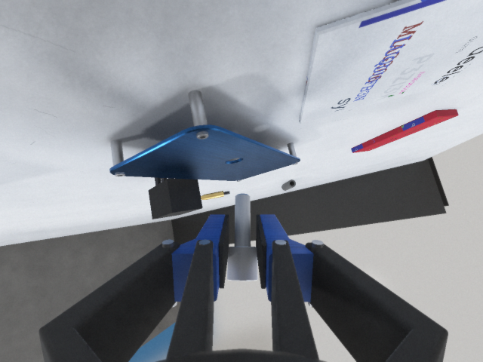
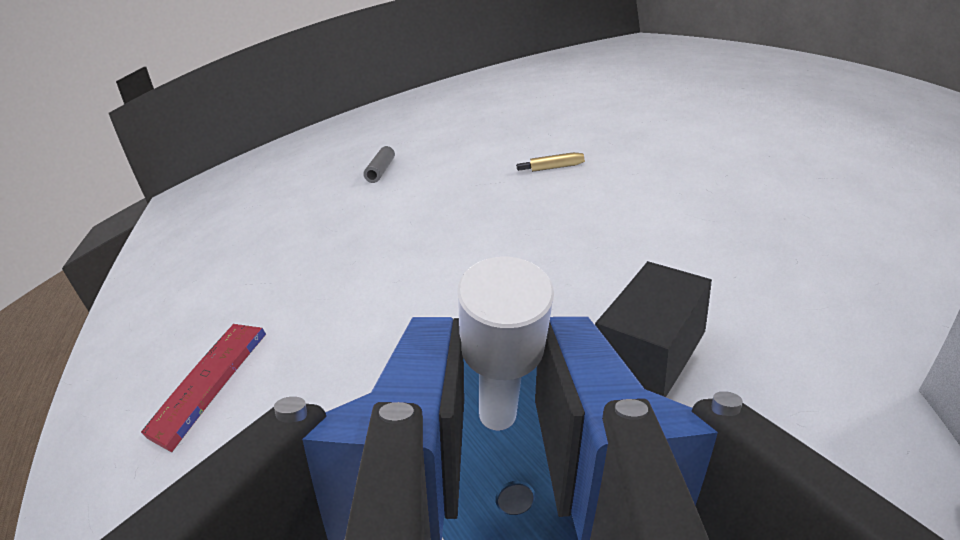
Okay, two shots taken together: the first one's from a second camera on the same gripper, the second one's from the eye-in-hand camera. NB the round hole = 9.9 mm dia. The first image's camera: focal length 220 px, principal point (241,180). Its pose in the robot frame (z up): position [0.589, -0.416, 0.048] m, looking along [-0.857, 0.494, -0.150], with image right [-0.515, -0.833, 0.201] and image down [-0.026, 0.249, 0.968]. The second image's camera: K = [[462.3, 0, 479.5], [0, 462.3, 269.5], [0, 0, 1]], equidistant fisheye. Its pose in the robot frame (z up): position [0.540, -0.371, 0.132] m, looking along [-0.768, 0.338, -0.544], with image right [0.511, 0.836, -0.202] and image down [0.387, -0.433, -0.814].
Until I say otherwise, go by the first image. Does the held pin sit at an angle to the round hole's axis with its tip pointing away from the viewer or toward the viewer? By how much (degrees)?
12° away
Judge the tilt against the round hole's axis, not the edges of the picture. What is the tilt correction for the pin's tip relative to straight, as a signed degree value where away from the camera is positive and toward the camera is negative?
-12°
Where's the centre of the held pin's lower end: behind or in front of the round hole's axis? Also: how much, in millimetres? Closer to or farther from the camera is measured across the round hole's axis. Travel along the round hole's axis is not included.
15 mm behind
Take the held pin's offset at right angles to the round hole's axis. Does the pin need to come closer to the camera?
Yes.
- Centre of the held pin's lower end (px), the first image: (242,195)
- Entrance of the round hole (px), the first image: (234,161)
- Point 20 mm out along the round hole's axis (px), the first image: (240,194)
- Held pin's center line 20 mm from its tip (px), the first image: (242,226)
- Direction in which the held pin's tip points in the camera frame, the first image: [0.00, -0.94, 0.34]
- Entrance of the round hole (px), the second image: (515,497)
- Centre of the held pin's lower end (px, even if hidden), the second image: (497,415)
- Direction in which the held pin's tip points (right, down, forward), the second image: [0.00, 0.71, 0.71]
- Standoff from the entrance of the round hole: 20 mm
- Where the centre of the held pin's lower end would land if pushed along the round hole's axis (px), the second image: (509,454)
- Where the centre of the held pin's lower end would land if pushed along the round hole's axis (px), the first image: (236,166)
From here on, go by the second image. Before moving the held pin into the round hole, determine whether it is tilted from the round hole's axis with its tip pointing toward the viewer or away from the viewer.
Away
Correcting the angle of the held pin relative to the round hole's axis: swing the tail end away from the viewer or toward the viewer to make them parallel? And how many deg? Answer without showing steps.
14° away
